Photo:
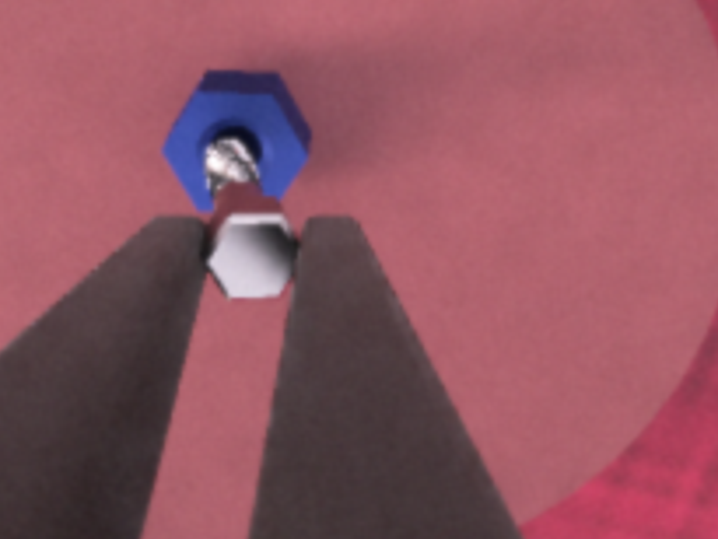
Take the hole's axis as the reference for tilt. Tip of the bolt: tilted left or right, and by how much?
Left by 11°

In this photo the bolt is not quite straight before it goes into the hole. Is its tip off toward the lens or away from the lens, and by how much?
Away from the lens, 4°

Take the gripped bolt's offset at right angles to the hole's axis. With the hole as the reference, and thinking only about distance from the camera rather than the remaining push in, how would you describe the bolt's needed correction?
Further from the camera

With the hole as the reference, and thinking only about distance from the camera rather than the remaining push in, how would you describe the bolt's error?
Closer to the camera than the target
